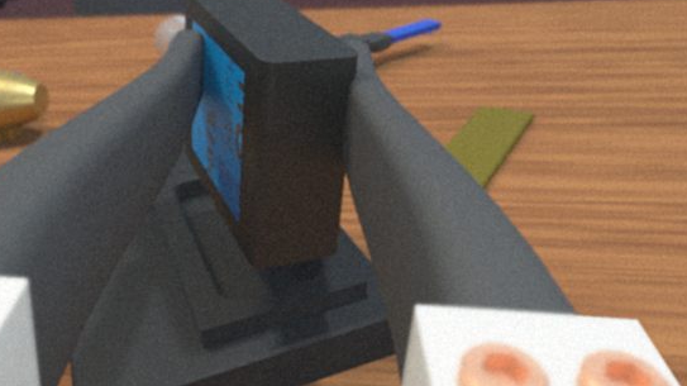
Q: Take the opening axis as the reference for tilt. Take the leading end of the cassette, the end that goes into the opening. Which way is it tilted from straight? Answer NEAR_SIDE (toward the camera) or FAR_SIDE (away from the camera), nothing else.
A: FAR_SIDE
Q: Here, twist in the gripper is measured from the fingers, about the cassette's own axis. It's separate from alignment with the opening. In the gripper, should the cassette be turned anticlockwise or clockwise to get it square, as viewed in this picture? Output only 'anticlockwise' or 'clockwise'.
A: clockwise
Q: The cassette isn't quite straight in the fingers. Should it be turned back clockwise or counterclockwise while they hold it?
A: It should be turned back clockwise, 24 degrees.
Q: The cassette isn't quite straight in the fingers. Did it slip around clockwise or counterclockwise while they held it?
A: It slipped around counterclockwise, 24 degrees.
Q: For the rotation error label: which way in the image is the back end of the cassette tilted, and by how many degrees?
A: Right, 8°
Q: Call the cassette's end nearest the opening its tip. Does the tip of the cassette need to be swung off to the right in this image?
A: Yes.
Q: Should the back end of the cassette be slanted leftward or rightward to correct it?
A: It should be slanted leftward.
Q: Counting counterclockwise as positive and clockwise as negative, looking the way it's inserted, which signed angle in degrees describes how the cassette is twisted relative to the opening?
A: 3°
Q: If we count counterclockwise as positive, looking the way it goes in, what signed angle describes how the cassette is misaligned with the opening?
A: 3°
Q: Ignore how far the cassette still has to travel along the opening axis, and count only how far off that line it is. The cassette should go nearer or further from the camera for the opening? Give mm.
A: Further, 8.2 mm.
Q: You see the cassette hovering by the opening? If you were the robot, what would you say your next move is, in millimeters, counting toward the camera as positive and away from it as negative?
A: -8.2 mm
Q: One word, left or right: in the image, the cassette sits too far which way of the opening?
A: right
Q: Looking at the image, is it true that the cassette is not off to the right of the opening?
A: No
